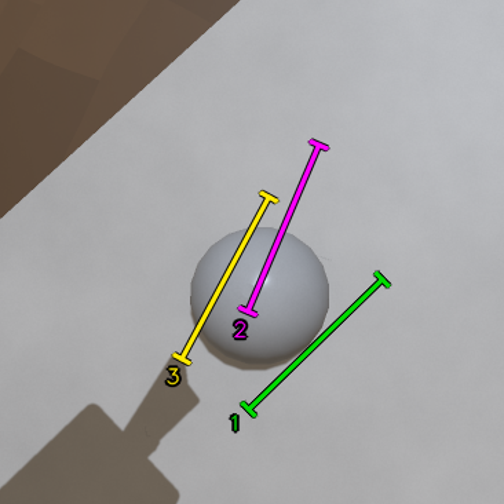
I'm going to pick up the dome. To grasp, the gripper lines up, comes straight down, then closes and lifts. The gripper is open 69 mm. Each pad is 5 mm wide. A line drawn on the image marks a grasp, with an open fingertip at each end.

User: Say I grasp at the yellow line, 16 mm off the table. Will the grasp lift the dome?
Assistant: No.
